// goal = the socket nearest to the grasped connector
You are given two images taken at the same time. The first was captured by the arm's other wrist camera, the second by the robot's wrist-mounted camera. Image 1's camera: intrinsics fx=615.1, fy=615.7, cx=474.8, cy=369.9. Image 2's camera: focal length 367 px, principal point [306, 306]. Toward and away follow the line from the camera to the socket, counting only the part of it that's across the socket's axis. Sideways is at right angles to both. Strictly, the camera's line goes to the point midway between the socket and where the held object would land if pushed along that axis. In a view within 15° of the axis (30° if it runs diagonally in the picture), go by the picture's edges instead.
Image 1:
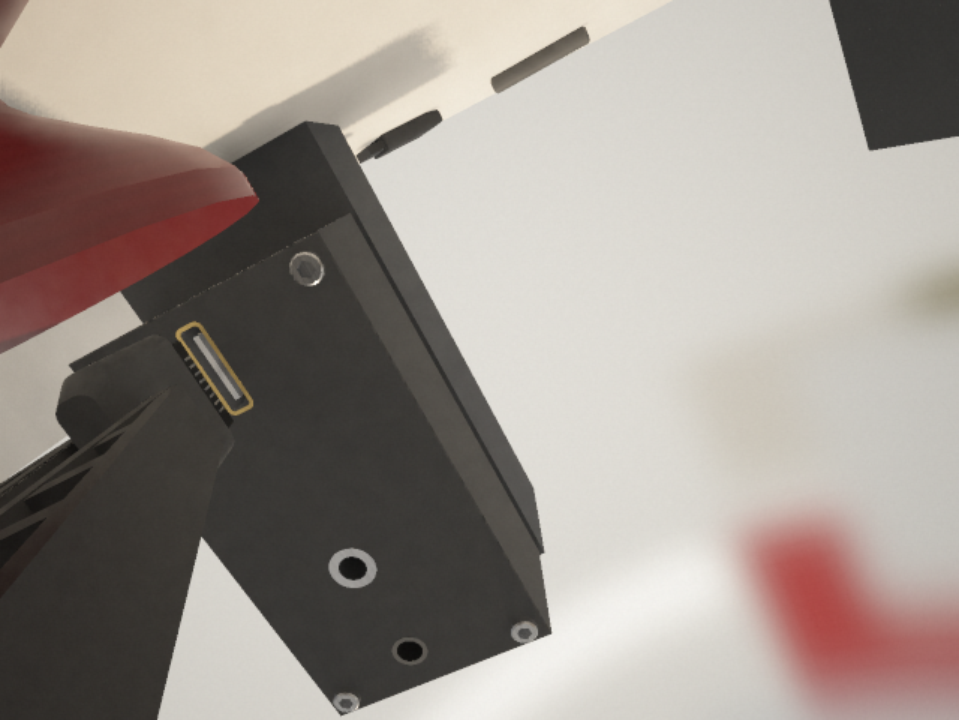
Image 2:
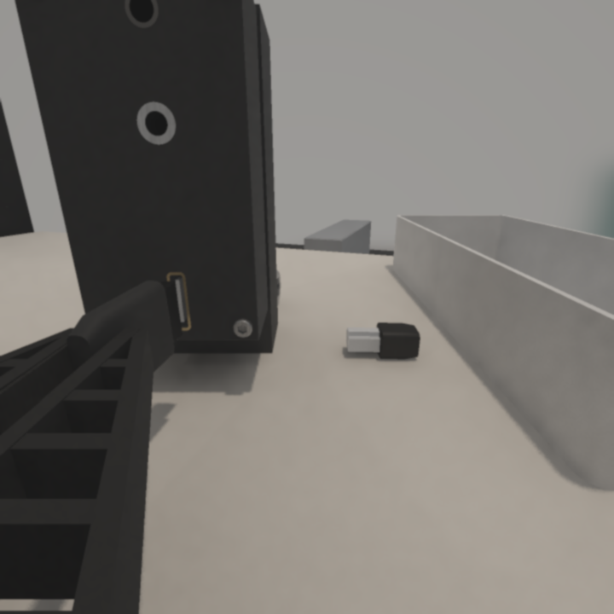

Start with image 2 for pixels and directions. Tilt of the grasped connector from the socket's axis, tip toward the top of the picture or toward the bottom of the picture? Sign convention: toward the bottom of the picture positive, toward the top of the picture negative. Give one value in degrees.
-2
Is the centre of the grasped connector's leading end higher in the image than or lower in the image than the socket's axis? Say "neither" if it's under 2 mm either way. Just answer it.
neither
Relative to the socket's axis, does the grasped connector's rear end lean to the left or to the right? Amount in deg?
left, 10°
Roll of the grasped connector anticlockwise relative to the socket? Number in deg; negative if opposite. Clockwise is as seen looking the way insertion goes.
0
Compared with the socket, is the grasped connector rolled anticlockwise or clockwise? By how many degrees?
0°
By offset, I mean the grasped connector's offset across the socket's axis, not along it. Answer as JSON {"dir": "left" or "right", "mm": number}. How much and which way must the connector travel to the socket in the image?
{"dir": "left", "mm": 1}
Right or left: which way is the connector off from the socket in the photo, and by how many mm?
Right, 1 mm
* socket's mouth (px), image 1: [215, 369]
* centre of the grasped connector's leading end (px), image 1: [198, 386]
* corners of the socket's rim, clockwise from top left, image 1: [178, 334], [196, 324], [251, 403], [233, 412]
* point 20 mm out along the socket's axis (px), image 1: [173, 406]
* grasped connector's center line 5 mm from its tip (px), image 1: [191, 392]
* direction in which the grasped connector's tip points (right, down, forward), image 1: [-0.14, -0.23, 0.96]
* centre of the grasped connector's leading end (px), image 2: [173, 308]
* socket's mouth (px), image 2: [179, 302]
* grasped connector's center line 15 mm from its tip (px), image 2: [148, 327]
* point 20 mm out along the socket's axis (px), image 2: [158, 323]
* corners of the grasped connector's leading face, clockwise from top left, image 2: [163, 280], [175, 281], [183, 335], [171, 334]
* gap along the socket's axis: 8 mm
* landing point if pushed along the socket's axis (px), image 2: [181, 301]
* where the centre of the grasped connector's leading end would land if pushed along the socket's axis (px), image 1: [213, 372]
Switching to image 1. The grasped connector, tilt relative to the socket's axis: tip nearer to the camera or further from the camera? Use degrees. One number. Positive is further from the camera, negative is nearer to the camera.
11
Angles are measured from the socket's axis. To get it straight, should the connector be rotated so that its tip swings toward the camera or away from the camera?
Toward the camera
